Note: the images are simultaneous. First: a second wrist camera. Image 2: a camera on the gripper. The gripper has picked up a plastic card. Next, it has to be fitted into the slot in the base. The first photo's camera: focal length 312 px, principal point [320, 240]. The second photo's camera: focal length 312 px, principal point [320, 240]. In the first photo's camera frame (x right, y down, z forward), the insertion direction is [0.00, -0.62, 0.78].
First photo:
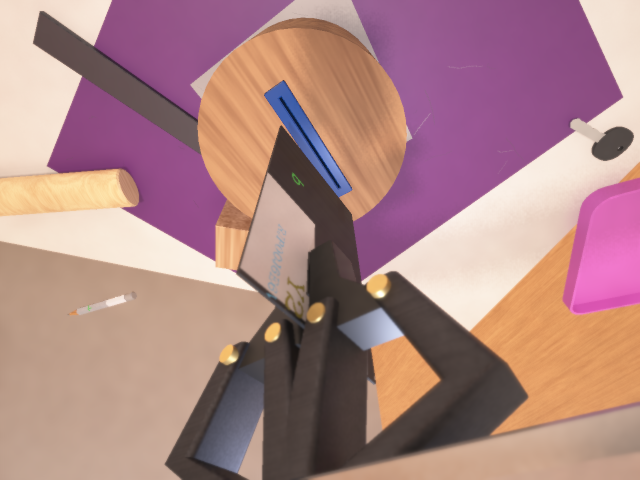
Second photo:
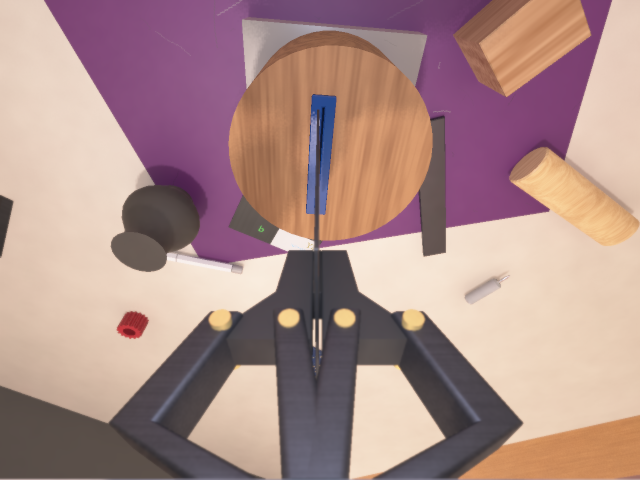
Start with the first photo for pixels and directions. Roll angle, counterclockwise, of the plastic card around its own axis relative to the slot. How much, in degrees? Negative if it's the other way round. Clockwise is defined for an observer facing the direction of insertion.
+4

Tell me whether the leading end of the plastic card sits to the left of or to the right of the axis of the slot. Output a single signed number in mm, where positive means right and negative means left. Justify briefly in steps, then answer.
Tip at [319, 174], slot at [312, 147]
Gap along the axis ≈ 21.1 mm
Pushed straight in, it lands at [319, 155]
Its miss has a component of 7.1 px right
Scale that way ≈ 1.99 px/mm
Offset = 7.1 / 1.99 = 3.6 mm
So: +3.6

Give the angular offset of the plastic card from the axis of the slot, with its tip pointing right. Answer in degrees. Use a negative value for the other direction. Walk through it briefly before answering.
Tip at [319, 174]
50 mm back along its center line: [319, 243]
If it were straight, that would be at [319, 243]
The difference has a component of 0.0 px left
At about 3.04 px/mm, that's 0.0 / 3.04 = 0.0 mm
Its back end leans asin(0.0 / 50) = 0° that way
So: 0

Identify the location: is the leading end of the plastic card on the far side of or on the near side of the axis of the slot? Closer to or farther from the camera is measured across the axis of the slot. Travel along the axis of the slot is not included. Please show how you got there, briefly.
The first photo: tip at [319, 174], slot at [312, 147]
The second photo: tip at [318, 171], slot at [319, 162]
Let g be the gap along the axis, d the offset away from the first photo's camera, and s the offset to the right in the first photo
s ≈ 3.6 mm
In the first photo it looks 11.5 mm out along the axis: 0.38 g + 0.93 d - 0.03 s = 11.5
In the second photo it looks 4.0 mm out along the axis: 0.42 g - 0.72 d - 0.55 s = 4.0
Solving: g = 21.0 mm, d = 3.9 mm
So: far side
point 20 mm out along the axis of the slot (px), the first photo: [311, 164]
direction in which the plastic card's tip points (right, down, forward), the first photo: [0.00, -0.62, 0.78]
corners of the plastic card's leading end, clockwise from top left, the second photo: [317, 113], [319, 113], [319, 218], [317, 218]
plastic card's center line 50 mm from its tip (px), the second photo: [317, 241]
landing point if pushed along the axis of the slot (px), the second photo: [318, 152]

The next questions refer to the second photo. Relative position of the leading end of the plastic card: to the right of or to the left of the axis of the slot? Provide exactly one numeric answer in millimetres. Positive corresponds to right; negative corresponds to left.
-0.4

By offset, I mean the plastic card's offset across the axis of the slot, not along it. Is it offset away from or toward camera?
Toward
